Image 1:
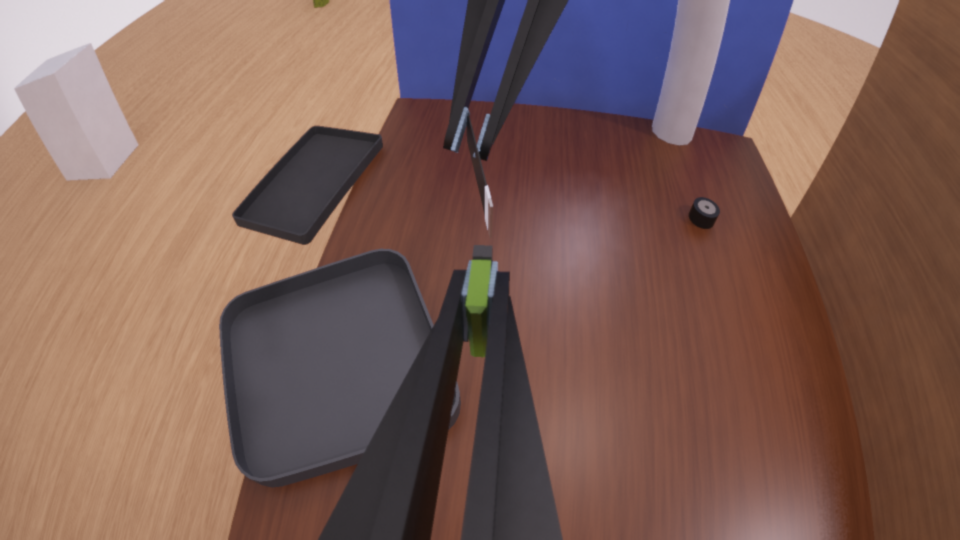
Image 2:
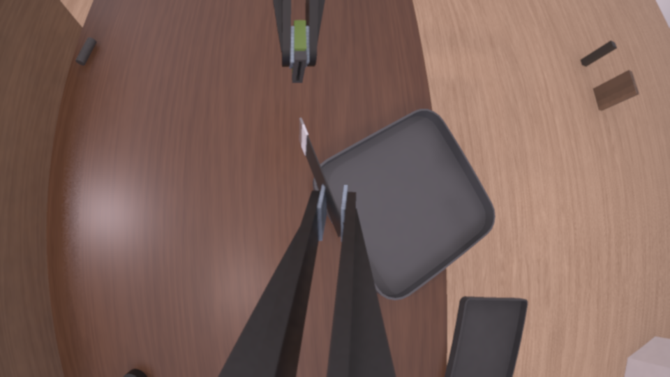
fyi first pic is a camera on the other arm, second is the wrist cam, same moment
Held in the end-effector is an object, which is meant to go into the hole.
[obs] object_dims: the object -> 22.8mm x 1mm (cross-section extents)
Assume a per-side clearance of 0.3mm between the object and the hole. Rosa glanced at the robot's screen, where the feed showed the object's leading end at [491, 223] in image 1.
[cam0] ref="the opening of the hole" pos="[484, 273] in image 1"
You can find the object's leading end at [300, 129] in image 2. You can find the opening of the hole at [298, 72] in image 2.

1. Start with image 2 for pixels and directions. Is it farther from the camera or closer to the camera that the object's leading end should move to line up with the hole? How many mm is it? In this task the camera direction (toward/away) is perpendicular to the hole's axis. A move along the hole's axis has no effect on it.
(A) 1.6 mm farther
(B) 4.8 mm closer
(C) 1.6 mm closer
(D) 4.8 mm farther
B

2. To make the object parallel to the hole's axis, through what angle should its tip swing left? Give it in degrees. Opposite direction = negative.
-16

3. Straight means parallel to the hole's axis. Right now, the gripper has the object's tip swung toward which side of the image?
Left

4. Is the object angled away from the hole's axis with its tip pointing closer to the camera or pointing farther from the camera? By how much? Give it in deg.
13° farther

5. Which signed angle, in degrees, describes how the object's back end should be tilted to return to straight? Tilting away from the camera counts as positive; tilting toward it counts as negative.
+13°

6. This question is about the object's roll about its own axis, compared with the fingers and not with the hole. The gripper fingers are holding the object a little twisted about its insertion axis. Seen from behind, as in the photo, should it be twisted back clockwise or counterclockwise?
Counterclockwise

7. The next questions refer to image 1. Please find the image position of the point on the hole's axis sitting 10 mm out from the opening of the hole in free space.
[486, 252]

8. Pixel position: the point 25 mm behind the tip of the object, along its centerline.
[479, 174]

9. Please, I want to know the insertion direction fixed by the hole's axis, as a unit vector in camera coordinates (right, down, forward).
[-0.07, 0.76, -0.65]

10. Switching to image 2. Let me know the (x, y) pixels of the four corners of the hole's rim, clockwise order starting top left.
[298, 61], [302, 61], [298, 81], [296, 81]

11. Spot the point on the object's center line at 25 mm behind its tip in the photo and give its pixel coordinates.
[317, 172]

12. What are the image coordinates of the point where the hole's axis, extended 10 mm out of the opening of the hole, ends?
[299, 89]

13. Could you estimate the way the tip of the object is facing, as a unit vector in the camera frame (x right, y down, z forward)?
[-0.38, -0.89, 0.26]

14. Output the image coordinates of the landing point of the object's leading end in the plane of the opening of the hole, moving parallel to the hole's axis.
[298, 76]

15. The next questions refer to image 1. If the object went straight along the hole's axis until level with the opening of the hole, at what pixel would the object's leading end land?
[484, 282]
